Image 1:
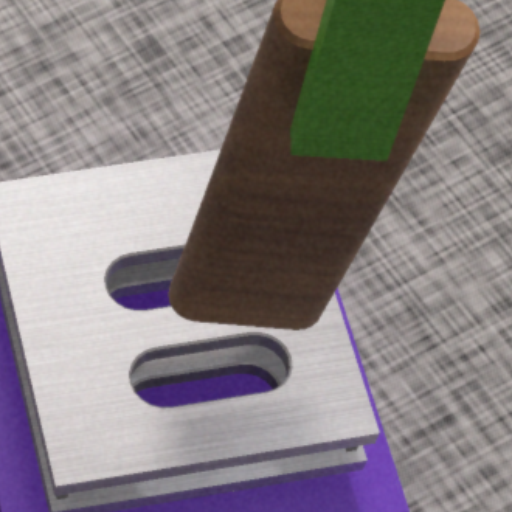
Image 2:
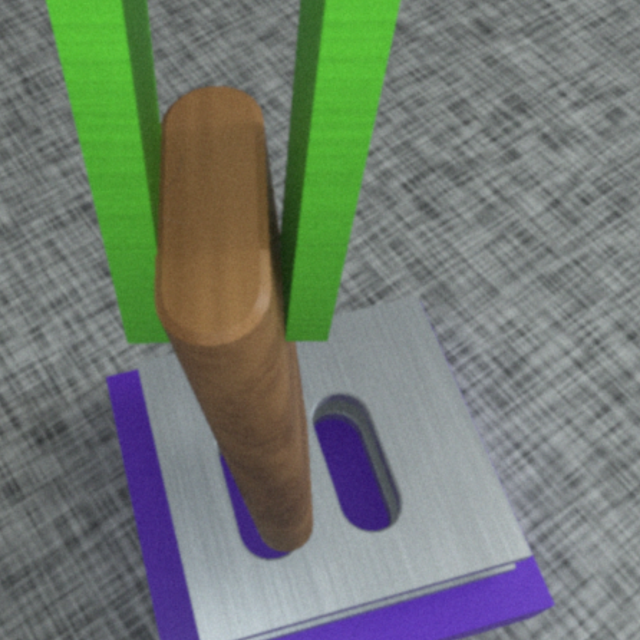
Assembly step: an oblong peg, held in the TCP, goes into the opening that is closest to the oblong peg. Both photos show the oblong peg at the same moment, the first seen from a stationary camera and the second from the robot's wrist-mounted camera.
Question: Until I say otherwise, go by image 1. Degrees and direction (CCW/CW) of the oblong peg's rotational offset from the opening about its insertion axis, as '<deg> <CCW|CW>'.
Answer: 14 CW
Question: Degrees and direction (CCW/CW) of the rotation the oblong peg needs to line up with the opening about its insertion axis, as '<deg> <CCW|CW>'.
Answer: 14 CCW
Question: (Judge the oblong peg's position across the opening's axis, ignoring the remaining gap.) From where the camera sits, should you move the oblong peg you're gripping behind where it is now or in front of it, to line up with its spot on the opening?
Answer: In front
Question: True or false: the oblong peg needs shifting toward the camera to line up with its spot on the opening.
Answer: True
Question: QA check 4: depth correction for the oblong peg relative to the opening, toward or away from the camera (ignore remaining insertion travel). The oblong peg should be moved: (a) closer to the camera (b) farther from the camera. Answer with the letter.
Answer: a
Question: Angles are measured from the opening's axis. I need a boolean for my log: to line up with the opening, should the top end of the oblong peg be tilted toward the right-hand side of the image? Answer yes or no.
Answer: no
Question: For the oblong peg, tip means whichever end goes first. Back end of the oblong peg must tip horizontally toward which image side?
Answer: Left
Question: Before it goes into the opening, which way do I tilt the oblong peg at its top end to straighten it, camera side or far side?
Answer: Far side
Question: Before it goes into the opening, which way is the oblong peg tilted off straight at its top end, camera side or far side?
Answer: Camera side
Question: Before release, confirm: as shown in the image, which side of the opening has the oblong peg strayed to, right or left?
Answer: Right
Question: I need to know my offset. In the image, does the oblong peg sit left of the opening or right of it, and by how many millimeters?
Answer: Right of it, 4 mm
